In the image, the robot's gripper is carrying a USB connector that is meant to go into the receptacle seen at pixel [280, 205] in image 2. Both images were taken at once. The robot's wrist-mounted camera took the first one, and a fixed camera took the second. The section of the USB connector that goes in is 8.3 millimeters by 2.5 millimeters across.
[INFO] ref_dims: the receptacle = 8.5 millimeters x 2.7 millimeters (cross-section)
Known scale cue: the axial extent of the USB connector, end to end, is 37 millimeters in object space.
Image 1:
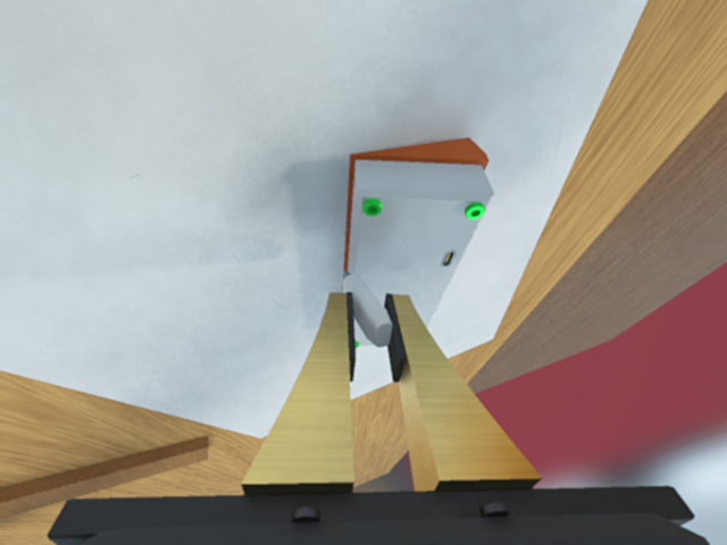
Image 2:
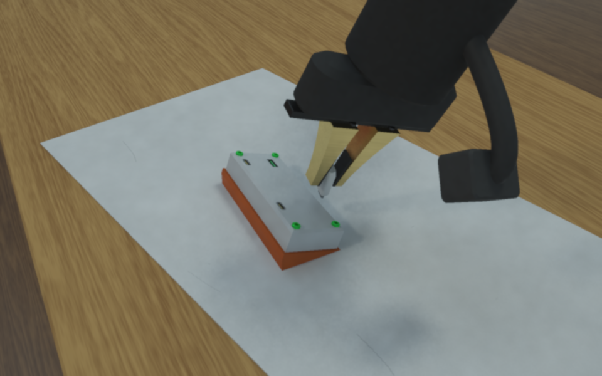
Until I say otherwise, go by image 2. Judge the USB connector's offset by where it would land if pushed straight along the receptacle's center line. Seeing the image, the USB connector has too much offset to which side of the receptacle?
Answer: The right
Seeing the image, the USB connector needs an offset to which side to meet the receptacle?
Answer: The left
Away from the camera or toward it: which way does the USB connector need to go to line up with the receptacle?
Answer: toward
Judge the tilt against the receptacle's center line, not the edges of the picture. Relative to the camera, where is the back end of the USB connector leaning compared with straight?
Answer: Toward the camera
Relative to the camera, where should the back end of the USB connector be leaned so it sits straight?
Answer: Away from the camera
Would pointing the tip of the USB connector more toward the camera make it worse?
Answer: No
